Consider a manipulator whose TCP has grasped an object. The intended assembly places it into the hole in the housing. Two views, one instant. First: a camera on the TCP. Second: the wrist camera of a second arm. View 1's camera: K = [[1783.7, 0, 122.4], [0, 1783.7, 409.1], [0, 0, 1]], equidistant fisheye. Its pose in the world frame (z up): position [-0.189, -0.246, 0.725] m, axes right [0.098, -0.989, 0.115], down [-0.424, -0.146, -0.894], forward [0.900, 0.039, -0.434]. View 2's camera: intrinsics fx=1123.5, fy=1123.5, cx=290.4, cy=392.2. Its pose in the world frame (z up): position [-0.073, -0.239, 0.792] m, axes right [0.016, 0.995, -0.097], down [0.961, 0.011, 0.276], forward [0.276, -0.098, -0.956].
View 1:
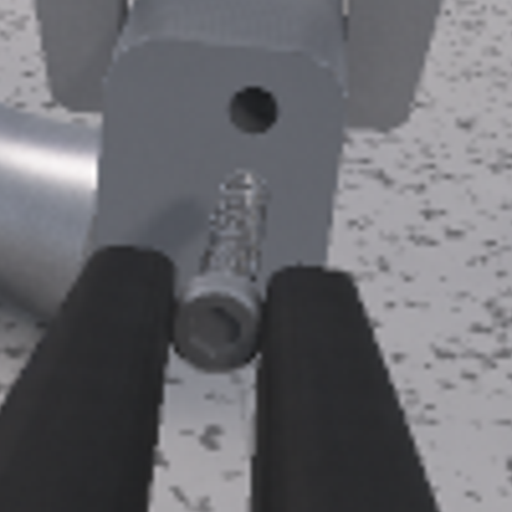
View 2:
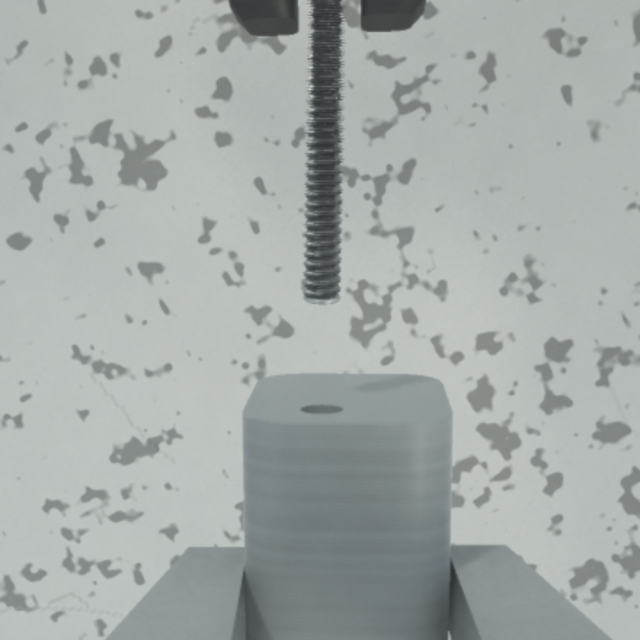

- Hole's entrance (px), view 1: x=253, y=110
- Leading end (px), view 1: x=245, y=193
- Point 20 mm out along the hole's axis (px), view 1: x=243, y=199
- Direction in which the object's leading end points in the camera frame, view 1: [0.12, -0.39, 0.91]
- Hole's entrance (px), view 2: x=321, y=409
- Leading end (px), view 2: x=321, y=300
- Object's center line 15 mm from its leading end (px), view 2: x=324, y=150
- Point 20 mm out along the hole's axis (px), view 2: x=321, y=208
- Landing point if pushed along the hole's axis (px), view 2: x=322, y=402
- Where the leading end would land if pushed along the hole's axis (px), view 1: x=250, y=146
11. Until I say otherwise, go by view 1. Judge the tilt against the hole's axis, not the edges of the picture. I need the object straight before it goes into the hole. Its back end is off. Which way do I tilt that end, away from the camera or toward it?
Away from the camera.
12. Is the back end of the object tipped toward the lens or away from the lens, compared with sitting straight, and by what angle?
Toward the lens, 7°
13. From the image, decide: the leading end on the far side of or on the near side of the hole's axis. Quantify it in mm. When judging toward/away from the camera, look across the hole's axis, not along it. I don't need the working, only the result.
3.3 mm to the far side
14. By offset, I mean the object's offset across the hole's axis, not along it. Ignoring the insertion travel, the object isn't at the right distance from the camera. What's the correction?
Bring it closer to the camera.
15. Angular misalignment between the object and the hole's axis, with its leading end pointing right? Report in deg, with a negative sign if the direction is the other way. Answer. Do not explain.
1
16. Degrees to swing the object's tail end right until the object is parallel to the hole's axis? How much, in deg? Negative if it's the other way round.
1
